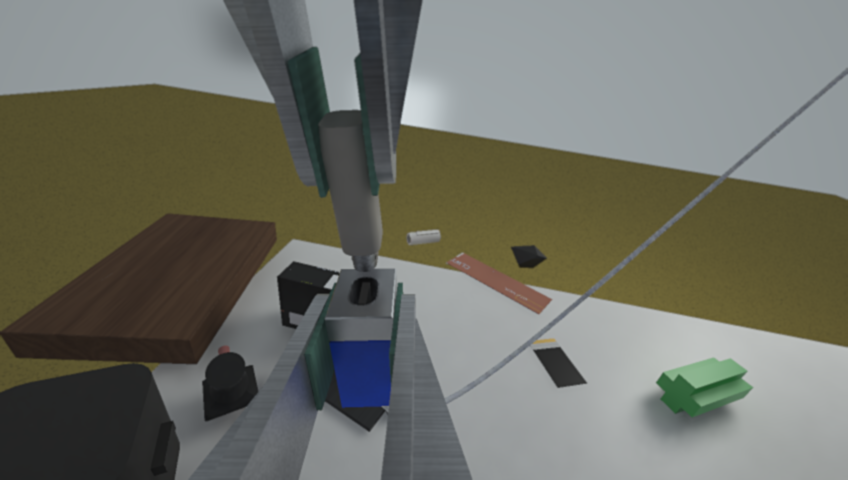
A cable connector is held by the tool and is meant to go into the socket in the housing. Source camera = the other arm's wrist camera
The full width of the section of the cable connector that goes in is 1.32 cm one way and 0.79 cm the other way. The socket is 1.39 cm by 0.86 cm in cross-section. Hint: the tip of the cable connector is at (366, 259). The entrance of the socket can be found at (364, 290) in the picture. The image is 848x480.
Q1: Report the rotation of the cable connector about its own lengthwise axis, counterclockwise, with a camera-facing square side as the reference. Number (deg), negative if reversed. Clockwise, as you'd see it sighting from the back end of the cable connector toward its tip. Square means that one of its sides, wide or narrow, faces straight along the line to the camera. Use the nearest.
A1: -12

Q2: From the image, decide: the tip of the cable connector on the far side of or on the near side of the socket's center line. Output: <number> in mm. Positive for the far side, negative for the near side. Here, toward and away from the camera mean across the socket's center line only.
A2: 12.3

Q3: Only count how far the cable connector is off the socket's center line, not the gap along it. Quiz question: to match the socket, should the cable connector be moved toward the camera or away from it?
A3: Toward it

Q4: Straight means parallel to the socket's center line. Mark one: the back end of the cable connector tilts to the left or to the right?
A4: left

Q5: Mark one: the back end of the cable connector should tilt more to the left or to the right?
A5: right

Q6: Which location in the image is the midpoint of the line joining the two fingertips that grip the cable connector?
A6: (354, 179)

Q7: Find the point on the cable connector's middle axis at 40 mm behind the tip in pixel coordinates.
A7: (348, 147)

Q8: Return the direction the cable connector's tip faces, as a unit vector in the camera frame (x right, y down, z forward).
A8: [0.02, 0.80, 0.59]

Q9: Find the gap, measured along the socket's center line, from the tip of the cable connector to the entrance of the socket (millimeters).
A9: 3.4 mm

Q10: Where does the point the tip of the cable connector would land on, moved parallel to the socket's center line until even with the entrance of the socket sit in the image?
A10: (367, 267)

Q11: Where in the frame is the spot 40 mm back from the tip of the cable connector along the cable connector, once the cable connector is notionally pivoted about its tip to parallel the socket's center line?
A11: (354, 142)

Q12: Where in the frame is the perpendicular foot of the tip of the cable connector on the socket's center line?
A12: (363, 281)
